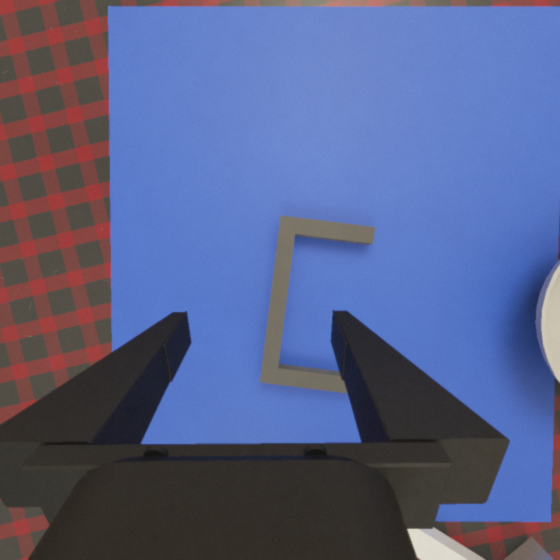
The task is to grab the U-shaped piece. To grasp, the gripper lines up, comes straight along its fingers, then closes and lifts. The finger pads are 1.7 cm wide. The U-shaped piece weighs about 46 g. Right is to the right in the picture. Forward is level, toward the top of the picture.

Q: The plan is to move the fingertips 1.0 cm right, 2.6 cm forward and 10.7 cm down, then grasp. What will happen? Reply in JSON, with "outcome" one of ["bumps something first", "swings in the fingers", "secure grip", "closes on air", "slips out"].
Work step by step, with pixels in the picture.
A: Open fingertips: [241, 273] and [321, 272]
Their height above the table: 1.7 cm
Way in: clear.
Between the pads: nothing. They close 0.2 cm short of it.
Answer: {"outcome": "closes on air"}
